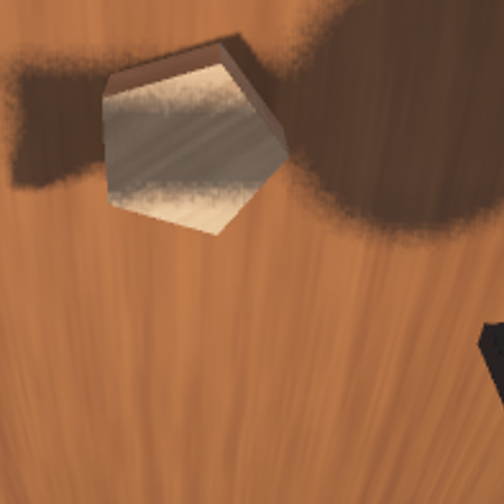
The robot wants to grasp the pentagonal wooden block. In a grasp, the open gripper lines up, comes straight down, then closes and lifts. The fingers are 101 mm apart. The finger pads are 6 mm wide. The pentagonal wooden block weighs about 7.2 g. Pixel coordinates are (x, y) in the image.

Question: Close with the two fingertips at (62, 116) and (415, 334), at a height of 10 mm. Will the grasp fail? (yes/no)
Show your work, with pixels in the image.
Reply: Way in: clear.
The fingers overlap it by 3 mm from their tips.
They only catch its edge, so the first finger pushes it aside.
Answer: yes
